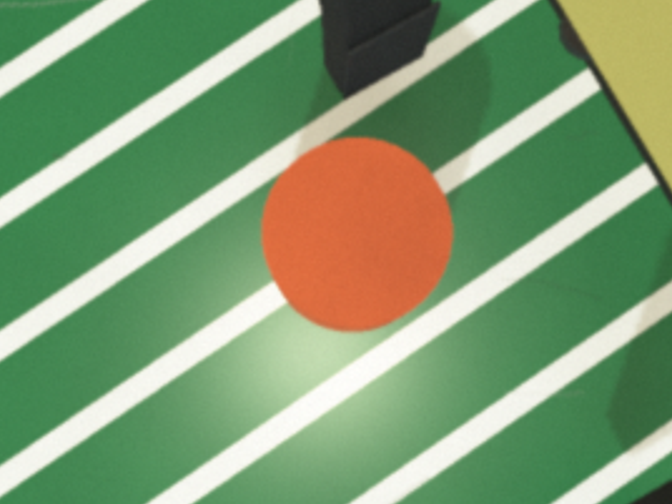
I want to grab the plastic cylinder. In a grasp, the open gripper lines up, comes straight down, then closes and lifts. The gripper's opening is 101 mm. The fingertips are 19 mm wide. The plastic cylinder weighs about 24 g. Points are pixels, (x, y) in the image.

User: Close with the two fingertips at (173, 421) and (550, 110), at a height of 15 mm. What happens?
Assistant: It's held firmly, and lifts cleanly.
